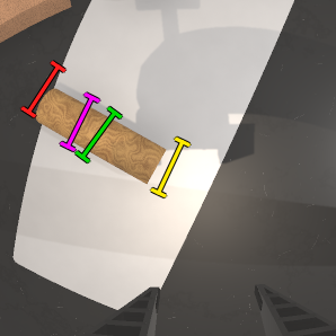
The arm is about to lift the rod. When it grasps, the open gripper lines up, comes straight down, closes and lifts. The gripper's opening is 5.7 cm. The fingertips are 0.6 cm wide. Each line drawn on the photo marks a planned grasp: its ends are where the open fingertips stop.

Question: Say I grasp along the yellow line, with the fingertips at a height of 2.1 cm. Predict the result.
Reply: The fingers miss it, and close on air.
